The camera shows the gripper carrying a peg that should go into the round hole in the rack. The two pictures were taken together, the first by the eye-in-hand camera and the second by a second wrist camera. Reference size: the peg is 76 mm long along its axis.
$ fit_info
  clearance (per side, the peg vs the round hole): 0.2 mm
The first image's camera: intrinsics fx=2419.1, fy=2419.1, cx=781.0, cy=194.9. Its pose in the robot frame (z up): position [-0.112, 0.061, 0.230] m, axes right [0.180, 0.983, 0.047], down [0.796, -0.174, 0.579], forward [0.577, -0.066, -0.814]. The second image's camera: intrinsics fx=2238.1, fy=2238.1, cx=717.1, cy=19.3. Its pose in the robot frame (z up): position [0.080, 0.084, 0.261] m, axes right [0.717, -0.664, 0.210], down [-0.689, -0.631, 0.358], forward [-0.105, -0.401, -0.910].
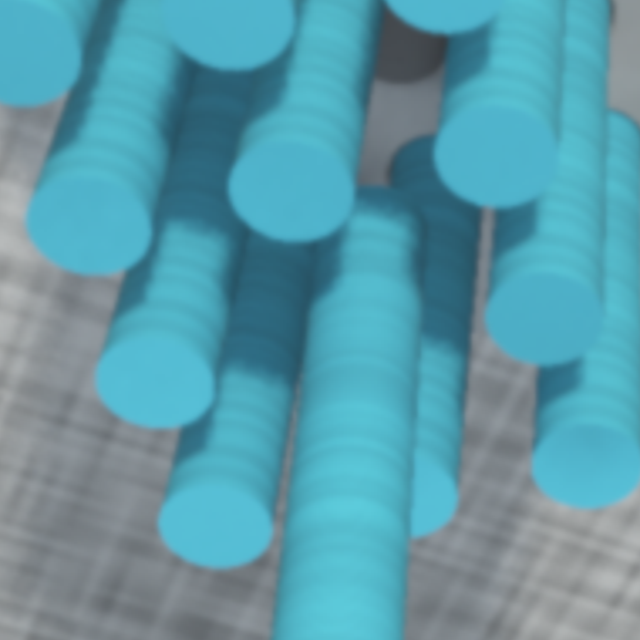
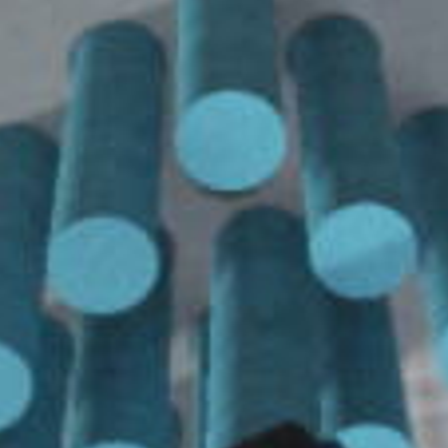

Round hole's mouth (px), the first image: (396, 43)
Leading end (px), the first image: (373, 228)
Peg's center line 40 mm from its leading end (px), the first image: (345, 543)
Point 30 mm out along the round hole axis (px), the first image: (368, 226)
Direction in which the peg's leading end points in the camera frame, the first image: [-0.08, -0.58, 0.81]
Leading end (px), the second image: (262, 248)
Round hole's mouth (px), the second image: (231, 157)
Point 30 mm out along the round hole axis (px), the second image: (235, 283)
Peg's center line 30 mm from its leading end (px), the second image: (264, 393)
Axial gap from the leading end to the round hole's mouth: 25.9 mm
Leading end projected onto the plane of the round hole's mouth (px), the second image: (256, 142)
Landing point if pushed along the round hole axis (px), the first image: (397, 71)
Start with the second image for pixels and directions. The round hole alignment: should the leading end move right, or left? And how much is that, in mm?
Left, 2.7 mm
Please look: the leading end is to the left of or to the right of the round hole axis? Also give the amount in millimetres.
Right, 2.7 mm
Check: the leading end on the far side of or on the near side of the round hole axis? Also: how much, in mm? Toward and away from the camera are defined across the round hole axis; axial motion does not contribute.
Near side, 1.6 mm
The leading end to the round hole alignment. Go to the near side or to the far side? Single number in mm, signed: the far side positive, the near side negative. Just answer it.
1.6
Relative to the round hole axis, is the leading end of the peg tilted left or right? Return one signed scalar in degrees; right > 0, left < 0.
1
